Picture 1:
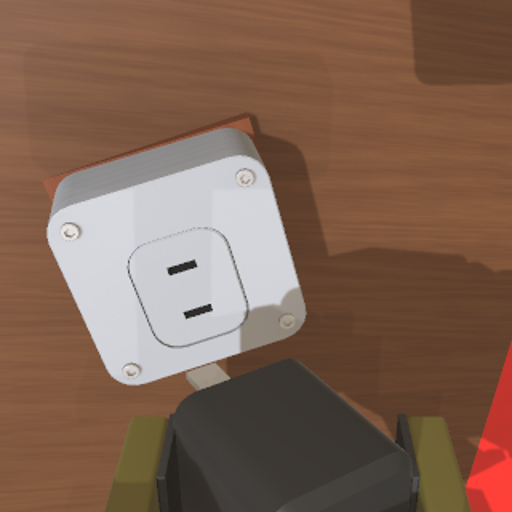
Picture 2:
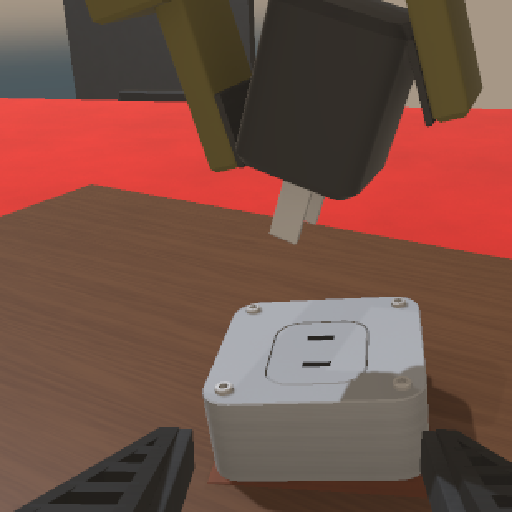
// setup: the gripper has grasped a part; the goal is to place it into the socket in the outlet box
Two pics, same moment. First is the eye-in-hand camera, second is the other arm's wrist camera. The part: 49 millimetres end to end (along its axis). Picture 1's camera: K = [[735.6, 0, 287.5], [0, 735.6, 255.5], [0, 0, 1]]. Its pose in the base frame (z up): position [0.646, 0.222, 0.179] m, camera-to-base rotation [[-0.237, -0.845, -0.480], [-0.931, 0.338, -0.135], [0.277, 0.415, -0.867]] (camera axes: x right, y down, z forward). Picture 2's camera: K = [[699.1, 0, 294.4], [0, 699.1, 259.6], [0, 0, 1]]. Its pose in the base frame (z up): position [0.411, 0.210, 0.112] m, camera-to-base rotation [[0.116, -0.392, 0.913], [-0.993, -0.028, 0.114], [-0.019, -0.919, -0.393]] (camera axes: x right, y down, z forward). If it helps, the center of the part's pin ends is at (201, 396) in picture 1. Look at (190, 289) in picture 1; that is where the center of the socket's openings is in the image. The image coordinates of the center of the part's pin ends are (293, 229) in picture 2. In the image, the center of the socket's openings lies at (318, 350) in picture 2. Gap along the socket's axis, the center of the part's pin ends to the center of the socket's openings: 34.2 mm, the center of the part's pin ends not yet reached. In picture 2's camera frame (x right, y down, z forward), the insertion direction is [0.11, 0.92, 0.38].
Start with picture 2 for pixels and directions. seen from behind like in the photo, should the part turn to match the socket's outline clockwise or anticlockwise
anticlockwise

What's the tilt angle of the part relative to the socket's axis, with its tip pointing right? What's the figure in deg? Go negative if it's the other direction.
-20

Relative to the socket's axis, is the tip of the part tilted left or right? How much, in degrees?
left, 20 degrees

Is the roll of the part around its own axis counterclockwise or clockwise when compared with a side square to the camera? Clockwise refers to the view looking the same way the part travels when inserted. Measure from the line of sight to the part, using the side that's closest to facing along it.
clockwise

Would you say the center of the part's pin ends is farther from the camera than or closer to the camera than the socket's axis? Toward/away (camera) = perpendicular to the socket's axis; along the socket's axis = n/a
closer

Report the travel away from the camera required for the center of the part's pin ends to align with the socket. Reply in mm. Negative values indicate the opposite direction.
5

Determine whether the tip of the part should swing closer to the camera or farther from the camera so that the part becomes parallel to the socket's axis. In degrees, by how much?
closer, 7 degrees

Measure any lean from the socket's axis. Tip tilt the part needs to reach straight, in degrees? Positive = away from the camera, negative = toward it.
-7°
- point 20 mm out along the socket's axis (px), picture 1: (197, 334)
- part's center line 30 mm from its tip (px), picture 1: (280, 484)
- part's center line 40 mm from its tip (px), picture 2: (343, 51)
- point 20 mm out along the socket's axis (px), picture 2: (310, 277)
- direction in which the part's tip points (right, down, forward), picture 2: [-0.25, 0.85, 0.46]
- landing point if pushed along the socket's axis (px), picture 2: (309, 361)
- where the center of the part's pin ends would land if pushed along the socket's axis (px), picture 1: (189, 309)
